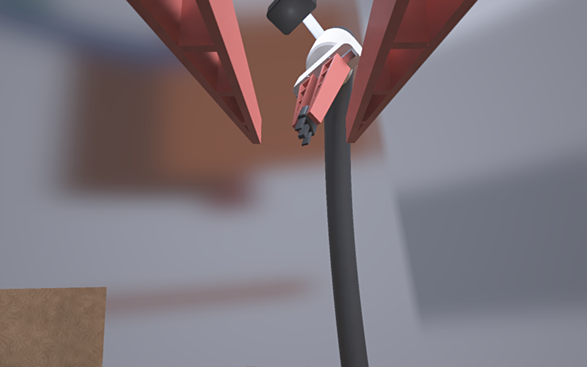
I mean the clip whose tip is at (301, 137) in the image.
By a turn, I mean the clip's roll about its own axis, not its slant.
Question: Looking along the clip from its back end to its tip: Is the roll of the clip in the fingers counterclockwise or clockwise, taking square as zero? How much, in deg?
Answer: 20.7° counterclockwise
